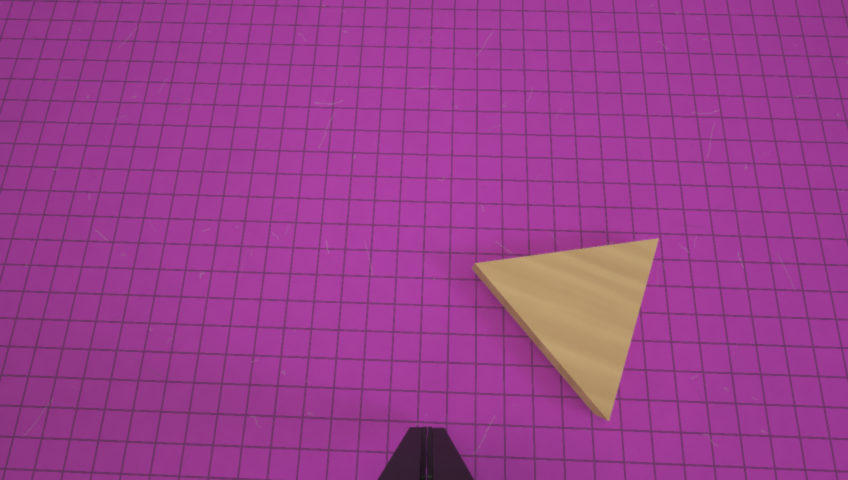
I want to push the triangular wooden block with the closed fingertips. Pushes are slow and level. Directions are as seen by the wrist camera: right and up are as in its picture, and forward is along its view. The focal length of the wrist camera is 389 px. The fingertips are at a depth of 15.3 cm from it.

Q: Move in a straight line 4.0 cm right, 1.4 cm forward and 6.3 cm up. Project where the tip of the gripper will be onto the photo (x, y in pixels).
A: [521, 268]

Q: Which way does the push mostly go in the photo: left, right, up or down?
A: up

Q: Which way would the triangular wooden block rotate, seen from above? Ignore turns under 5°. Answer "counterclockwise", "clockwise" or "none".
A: clockwise

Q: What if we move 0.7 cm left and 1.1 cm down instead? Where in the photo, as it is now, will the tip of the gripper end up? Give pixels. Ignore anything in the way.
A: [408, 461]

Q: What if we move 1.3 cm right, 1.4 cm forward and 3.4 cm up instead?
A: [456, 335]

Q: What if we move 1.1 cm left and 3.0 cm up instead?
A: [400, 354]
